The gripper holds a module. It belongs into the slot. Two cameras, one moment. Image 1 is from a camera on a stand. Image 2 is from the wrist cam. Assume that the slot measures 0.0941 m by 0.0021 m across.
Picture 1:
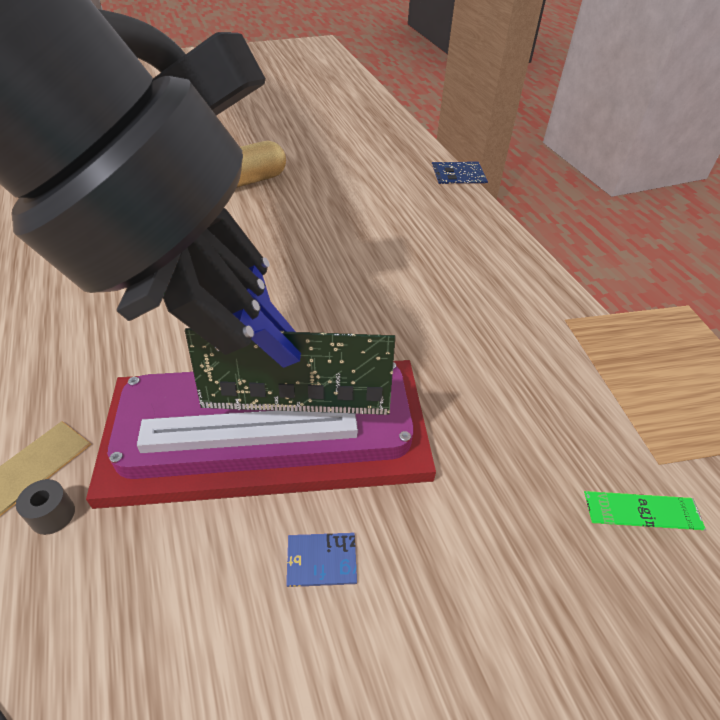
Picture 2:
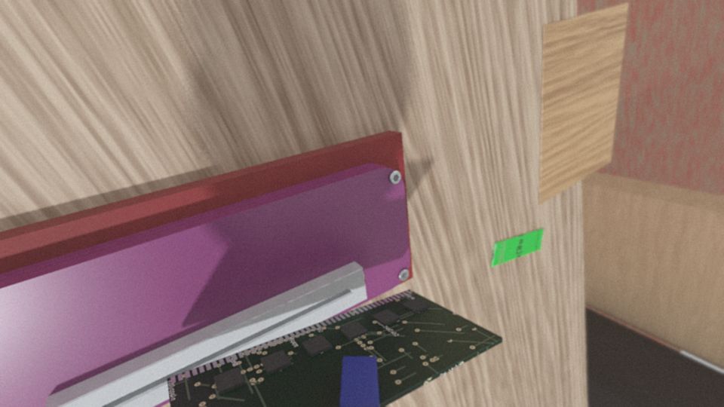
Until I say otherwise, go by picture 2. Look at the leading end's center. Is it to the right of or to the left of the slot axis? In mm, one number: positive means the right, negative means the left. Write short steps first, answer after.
Leading end at [309, 327], slot at [240, 344]
Gap along the axis ≈ 8.7 mm
Pushed straight in, it lands at [299, 315]
Its miss has a component of 66.2 px to the right
Scale that way ≈ 2.89 px/mm
Offset = 66.2 / 2.89 = 22.9 mm
Answer: +22.9
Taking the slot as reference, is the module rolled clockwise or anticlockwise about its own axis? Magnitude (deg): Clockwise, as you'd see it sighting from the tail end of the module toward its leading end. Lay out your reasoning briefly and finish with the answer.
Across its leading end, its midline runs from [175, 377] to [404, 292]
Matched to the slot, that would run from [181, 393] to [403, 279]
So it's rolled about 8° clockwise
Answer: Clockwise, 8 degrees
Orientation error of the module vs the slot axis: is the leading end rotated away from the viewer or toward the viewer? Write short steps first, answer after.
Leading end at [309, 327]
30 mm back along its center line: [349, 370]
If it were straight, that would be at [350, 382]
The difference has a component of 9.5 px toward the viewer
At about 2.28 px/mm, that's 9.5 / 2.28 = 4.2 mm
Its tail end leans asin(4.2 / 30) = 8° that way, so its leading end points away from the viewer
Answer: Away
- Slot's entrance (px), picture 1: [249, 424]
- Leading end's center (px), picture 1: [295, 410]
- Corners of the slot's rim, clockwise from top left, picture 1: [157, 428], [338, 416], [338, 419], [157, 432]
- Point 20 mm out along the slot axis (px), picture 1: [244, 399]
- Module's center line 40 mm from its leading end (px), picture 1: [290, 345]
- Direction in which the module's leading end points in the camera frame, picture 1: [-0.02, 0.79, 0.62]
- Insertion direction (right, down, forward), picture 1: [-0.03, 0.69, 0.73]
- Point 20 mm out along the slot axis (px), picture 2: [256, 381]
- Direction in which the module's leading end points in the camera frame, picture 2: [-0.52, -0.13, 0.85]
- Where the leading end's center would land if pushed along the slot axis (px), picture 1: [296, 421]
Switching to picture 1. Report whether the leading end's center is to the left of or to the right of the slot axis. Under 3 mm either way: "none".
Right
